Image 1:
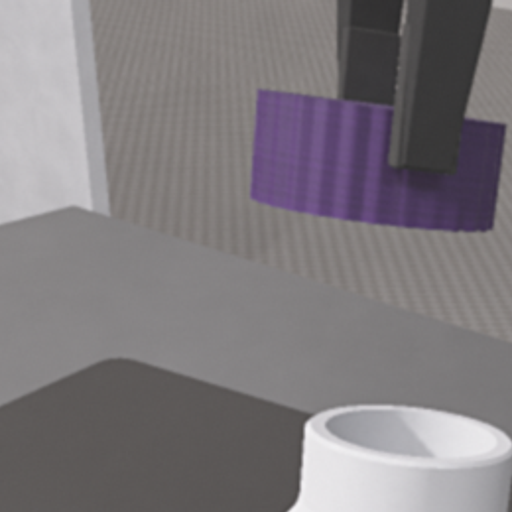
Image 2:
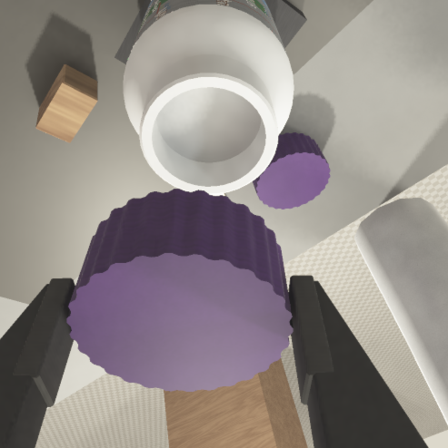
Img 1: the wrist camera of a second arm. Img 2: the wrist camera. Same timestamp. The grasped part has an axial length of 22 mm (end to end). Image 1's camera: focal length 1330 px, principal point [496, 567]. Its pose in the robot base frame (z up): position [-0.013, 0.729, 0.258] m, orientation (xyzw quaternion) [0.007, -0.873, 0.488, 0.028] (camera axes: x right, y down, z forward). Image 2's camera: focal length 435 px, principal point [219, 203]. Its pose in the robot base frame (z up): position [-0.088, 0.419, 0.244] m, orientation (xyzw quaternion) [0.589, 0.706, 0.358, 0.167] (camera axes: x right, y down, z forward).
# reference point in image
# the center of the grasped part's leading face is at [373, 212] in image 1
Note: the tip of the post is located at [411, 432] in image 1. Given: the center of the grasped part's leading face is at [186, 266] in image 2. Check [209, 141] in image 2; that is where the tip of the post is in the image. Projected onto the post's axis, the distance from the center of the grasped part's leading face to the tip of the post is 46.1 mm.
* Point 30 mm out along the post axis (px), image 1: [425, 297]
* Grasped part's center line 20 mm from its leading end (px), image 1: [383, 114]
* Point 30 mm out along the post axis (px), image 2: [209, 195]
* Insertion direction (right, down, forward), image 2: [-0.02, -0.63, 0.78]
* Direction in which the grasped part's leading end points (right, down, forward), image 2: [0.00, -0.61, 0.79]
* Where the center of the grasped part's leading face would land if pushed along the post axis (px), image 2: [191, 169]
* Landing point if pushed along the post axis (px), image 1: [354, 422]

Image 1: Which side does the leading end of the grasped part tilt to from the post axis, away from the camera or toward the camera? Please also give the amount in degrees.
Toward, 1°

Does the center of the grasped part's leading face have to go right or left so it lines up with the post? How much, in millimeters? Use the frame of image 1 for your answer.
Right, 12.8 mm

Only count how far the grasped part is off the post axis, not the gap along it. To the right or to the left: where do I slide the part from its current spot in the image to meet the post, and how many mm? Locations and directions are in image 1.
To the right, 12.8 mm

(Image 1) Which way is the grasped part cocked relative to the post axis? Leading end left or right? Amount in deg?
Left, 1°

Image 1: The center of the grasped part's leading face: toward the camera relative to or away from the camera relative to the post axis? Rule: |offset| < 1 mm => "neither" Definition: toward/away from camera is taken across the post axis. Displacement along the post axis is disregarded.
Away

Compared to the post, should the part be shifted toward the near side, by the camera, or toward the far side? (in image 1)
Toward the near side, 3.7 mm.

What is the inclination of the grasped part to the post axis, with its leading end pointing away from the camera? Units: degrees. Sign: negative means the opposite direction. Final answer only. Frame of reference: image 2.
1
